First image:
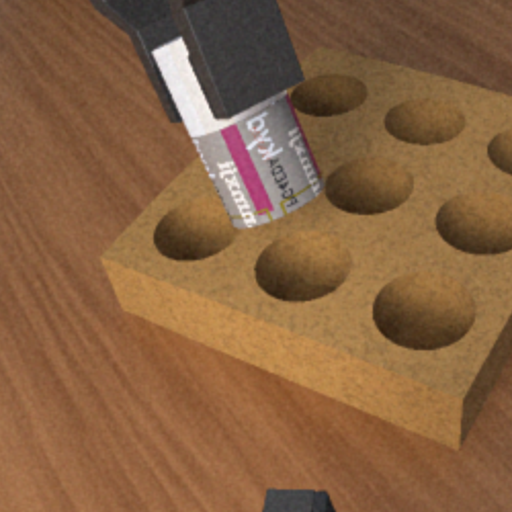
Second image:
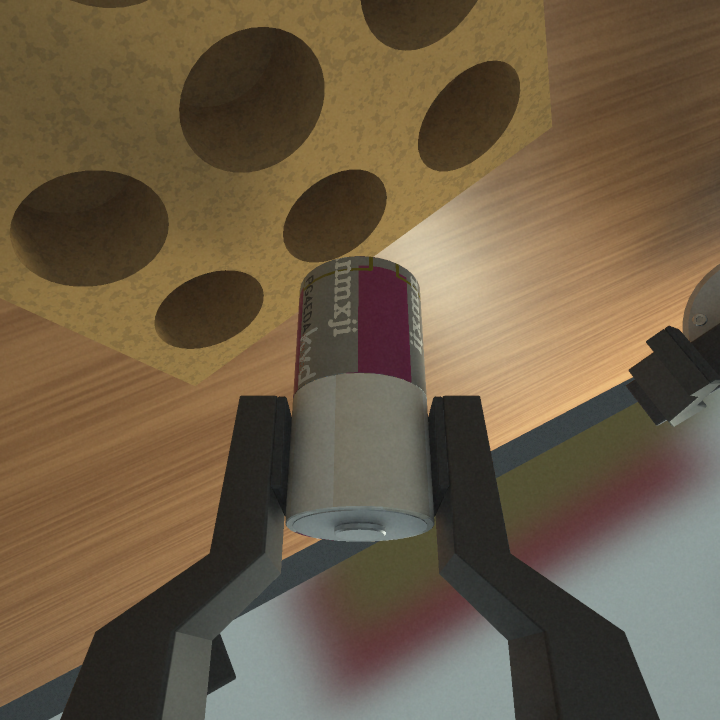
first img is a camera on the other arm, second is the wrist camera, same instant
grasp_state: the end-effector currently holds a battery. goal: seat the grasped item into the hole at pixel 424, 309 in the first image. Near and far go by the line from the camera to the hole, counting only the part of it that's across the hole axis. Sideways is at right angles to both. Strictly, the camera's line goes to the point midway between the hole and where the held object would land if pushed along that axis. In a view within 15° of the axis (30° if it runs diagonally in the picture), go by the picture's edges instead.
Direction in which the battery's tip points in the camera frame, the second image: [0.00, -0.87, 0.48]
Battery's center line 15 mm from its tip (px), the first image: (255, 152)
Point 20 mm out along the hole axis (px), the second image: (522, 174)
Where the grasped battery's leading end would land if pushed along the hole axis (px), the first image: (288, 258)
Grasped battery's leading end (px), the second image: (360, 293)

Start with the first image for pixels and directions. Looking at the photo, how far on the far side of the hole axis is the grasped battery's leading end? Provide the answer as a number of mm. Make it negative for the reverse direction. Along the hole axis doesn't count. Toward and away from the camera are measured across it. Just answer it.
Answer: 23.6

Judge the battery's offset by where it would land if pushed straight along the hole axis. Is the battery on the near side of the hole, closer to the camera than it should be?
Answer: No
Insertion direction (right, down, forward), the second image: [-0.47, -0.76, 0.45]
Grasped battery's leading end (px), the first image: (278, 203)
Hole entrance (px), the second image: (469, 120)
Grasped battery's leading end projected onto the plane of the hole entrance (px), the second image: (318, 230)

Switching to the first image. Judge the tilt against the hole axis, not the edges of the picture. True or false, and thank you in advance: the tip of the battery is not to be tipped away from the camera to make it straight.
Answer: False

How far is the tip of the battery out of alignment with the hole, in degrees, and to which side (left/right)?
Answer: 16 degrees, right

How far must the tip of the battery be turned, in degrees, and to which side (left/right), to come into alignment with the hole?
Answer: 16 degrees, left

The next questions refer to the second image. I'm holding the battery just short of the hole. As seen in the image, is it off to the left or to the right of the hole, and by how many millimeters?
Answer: To the left, 41.6 mm

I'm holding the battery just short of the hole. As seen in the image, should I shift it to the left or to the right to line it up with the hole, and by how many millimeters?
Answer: To the right, 41.6 mm
